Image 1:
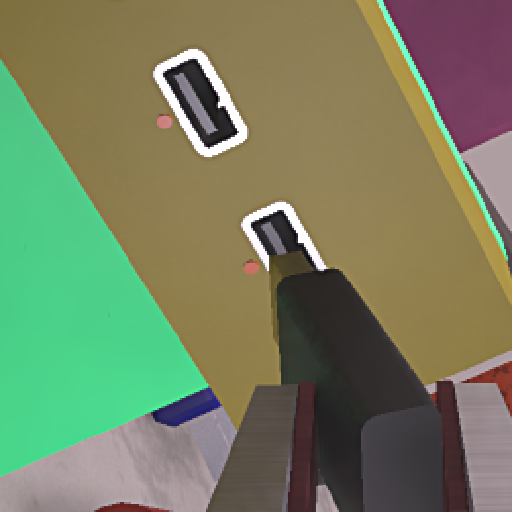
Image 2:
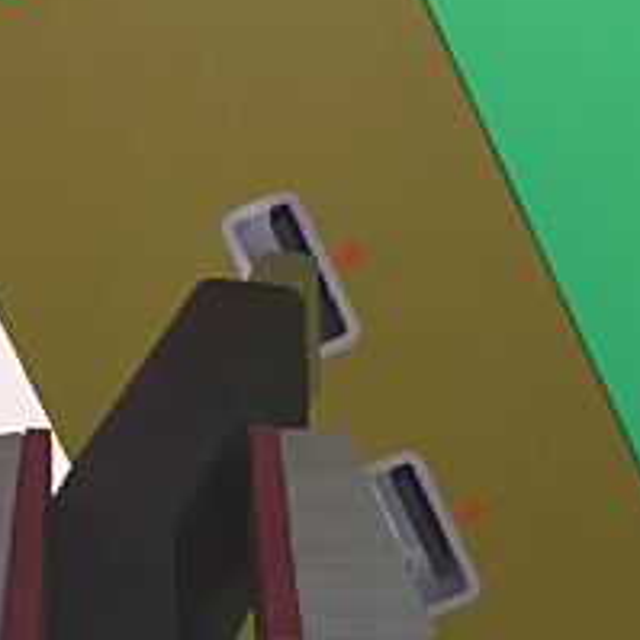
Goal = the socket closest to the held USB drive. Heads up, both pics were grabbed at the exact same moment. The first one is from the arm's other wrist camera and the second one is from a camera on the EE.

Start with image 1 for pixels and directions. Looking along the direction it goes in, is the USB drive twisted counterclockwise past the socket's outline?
No.
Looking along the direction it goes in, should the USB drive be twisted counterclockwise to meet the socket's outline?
Yes.
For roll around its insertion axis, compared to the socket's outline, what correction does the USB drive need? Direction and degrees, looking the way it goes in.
Counterclockwise 24°
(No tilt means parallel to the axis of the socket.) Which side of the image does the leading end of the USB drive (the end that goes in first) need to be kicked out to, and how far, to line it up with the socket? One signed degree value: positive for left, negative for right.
-15°
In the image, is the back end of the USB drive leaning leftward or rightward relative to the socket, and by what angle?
Rightward, 15°
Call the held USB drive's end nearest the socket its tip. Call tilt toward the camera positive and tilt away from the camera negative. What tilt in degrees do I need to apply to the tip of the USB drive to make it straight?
+7°
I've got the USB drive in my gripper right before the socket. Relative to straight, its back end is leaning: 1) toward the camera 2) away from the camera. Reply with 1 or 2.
1
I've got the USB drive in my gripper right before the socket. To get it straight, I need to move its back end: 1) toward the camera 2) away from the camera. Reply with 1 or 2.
2
